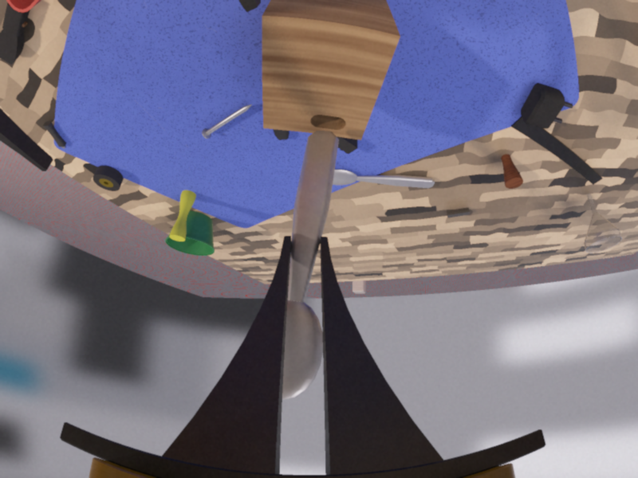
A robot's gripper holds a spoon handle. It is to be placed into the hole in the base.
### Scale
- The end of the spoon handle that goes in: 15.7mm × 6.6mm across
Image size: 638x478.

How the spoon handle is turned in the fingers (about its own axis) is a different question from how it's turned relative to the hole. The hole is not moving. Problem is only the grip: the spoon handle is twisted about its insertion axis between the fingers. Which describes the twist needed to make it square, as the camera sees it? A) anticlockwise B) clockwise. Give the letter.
B
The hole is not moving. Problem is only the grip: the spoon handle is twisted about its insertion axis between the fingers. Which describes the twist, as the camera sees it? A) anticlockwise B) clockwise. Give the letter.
A
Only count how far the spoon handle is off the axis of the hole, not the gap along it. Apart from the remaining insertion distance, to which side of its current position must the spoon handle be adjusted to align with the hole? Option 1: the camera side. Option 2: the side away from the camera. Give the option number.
2
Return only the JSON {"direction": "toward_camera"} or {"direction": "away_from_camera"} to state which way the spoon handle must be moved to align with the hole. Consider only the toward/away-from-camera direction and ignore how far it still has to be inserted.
{"direction": "away_from_camera"}
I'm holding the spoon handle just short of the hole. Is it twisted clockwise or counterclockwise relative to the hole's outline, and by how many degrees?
Counterclockwise, 13 degrees.
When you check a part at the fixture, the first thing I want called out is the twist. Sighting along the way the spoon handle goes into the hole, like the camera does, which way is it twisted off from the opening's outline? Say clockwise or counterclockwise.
counterclockwise
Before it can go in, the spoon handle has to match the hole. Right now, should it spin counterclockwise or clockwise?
clockwise
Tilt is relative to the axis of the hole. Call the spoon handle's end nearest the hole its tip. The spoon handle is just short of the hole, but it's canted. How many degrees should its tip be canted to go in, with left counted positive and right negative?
+5°
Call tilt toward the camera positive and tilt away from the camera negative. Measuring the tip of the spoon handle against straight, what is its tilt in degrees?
+5°
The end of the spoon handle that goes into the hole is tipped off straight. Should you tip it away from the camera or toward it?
away
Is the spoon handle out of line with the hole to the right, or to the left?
left
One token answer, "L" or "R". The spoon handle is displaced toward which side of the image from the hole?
L
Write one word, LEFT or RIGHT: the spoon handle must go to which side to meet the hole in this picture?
RIGHT
